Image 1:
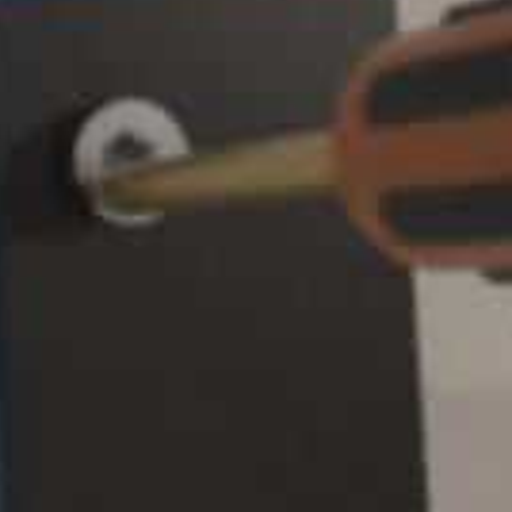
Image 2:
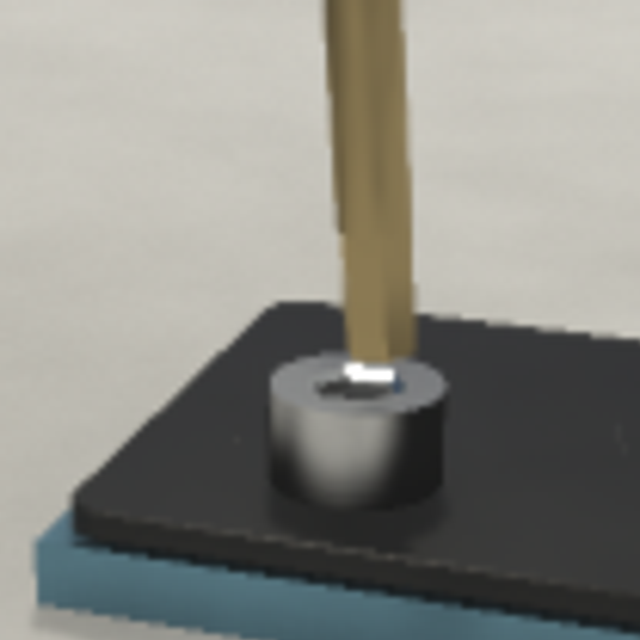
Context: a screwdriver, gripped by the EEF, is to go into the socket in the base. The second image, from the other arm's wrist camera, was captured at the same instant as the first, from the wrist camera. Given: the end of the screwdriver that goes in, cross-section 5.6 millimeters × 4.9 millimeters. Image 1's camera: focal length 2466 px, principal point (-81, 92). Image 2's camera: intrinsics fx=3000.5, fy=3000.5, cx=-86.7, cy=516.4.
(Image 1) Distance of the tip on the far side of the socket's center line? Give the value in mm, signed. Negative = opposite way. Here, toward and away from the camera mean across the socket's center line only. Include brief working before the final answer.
Image 1: tip at (120, 190), socket at (132, 162)
Image 2: tip at (381, 352), socket at (357, 383)
Let g be the gap along the axis, d the offset away from image 1's camera, and s the offset downward in image 1
s ≈ 3.0 mm
In image 1 it looks -1.3 mm out along the axis: 0.4 g + 0.92 d - 0.01 s = -1.3
In image 2 it looks 2.3 mm out along the axis: 0.93 g + 0.33 d - 0.14 s = 2.3
Solving: g = 4.0 mm, d = -3.1 mm
Final answer: -3.1
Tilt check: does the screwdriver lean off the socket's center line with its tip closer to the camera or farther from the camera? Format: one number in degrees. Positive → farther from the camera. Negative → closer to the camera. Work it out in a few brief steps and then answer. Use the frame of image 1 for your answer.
If it were straight, the screwdriver would be seen about 23° from end-on
It's seen about 20° from end-on
Its rear end leans 23 - 20 = 3° closer to the camera, so its tip points farther from the camera
Final answer: 3
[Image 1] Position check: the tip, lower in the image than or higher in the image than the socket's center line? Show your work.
Tip at (120, 190), socket at (132, 162)
Gap along the axis ≈ 4.0 mm
Pushed straight in, it lands at (105, 190)
Its miss has a component of 28.3 px down in the image
Scale that way ≈ 9.3 px/mm
Offset = 28.3 / 9.3 = 3.0 mm
Final answer: lower
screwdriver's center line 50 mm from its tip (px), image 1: (313, 165)
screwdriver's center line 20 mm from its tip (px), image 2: (367, 93)
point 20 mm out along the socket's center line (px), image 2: (364, 128)
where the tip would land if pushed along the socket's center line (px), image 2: (379, 402)
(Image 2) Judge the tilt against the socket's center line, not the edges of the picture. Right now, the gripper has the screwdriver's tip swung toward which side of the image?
Right
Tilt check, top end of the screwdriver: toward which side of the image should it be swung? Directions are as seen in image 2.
Right
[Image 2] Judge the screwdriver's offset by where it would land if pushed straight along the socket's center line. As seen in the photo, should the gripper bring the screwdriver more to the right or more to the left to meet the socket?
It should bring it more to the left.
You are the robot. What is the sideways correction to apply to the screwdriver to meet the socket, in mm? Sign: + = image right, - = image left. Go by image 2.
-1.7 mm
